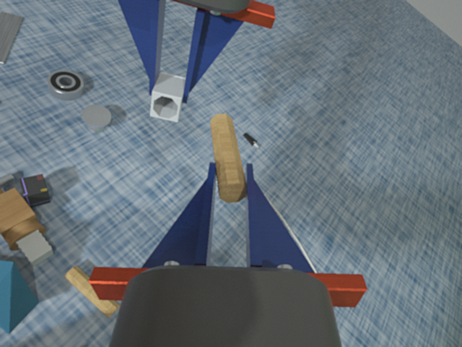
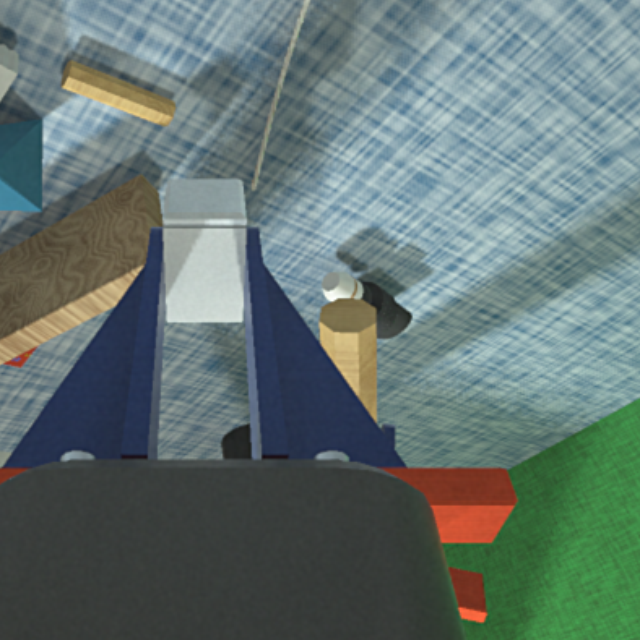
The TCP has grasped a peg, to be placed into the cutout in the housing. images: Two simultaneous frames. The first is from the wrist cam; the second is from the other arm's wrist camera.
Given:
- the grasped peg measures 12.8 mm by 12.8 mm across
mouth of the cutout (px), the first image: [165, 107]
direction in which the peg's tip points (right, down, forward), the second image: [-0.14, -0.83, -0.54]
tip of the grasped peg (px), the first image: [221, 123]
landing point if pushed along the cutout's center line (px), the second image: [349, 301]
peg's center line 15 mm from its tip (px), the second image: [349, 362]
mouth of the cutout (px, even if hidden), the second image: [204, 299]
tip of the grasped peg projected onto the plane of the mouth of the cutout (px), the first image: [221, 119]
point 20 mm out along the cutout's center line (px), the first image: [158, 126]
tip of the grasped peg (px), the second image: [347, 315]

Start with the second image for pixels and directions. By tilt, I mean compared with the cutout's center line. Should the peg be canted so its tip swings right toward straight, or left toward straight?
Right

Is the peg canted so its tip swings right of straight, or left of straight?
Left
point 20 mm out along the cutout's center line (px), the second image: [204, 364]
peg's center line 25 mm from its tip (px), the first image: [225, 150]
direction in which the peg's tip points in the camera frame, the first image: [-0.12, -0.69, 0.72]
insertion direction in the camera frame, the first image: [0.02, -0.66, 0.75]

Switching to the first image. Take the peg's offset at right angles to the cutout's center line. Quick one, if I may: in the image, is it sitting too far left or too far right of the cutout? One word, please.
right

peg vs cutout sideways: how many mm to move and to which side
33 mm, left
